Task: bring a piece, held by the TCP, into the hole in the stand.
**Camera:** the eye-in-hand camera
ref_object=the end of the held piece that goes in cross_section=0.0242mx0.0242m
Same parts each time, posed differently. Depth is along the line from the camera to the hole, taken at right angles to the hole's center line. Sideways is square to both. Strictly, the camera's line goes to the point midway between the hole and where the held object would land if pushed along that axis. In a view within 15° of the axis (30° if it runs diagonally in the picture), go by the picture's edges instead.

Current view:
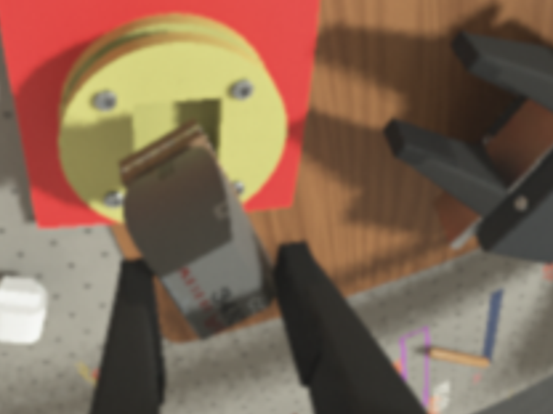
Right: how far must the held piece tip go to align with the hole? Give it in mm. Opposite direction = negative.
2.6
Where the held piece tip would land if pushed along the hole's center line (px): [169, 140]

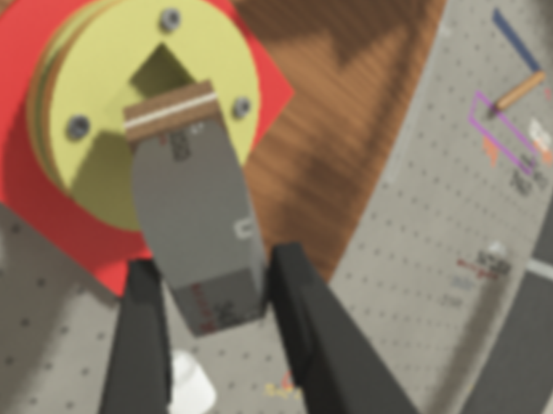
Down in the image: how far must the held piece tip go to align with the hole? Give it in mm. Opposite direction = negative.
-3.9
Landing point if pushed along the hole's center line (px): [158, 119]

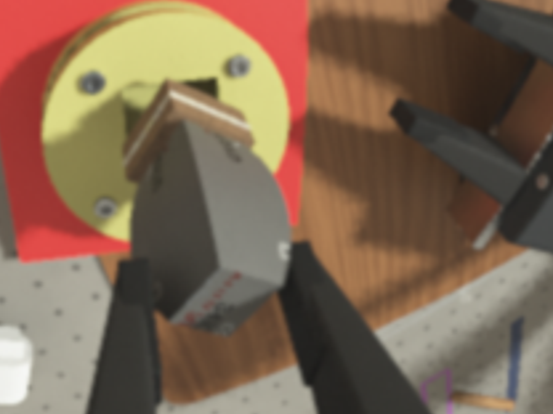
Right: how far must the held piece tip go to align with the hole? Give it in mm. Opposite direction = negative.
-2.2
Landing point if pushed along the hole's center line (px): [179, 121]

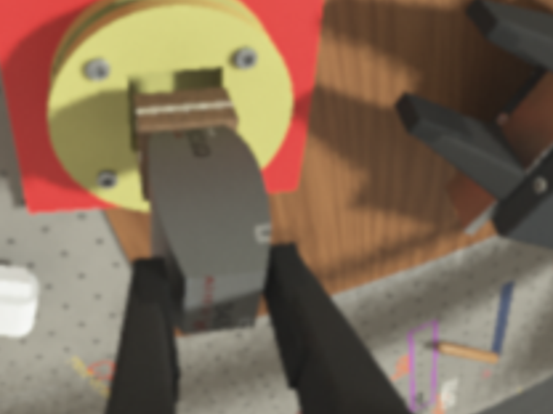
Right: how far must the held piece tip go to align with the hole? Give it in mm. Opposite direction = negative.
0.0
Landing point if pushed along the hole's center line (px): [176, 111]

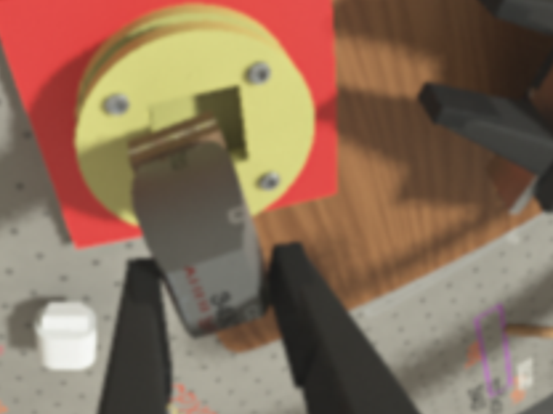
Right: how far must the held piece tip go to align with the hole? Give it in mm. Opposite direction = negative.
6.7
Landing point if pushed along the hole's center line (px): [179, 148]

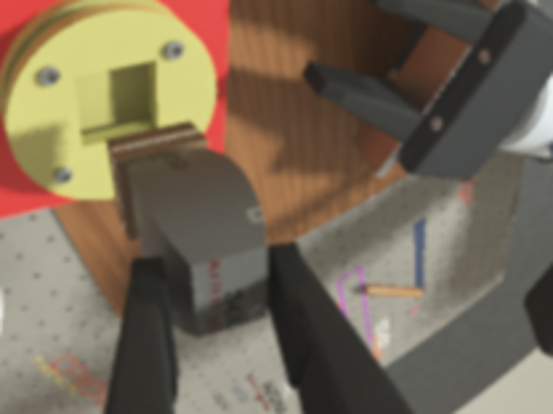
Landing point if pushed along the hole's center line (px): [118, 111]

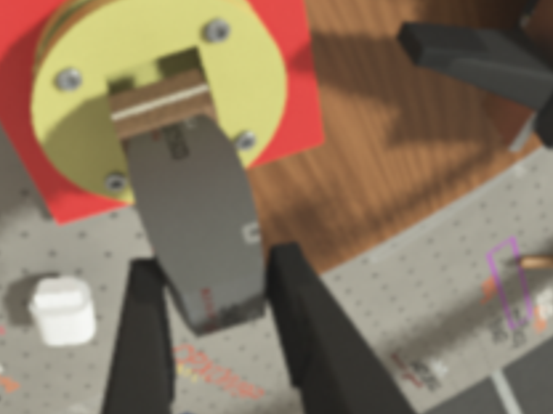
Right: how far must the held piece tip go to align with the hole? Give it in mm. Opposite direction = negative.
1.1
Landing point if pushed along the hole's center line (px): [160, 106]

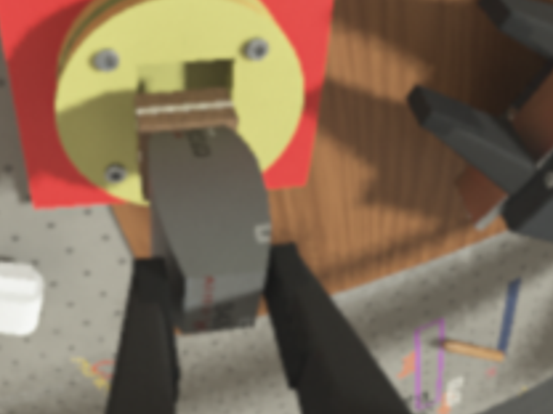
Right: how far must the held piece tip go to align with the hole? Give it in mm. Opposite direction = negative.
3.3
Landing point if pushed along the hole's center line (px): [176, 114]
